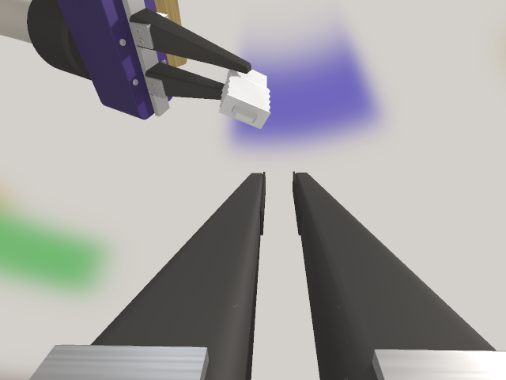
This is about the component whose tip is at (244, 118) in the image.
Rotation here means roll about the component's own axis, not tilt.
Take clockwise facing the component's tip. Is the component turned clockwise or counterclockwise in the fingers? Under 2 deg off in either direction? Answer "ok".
Clockwise

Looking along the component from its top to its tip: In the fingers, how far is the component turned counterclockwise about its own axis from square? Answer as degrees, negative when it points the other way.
25

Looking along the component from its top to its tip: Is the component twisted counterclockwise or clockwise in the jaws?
Counterclockwise

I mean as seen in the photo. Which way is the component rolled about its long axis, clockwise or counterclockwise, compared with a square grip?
Clockwise
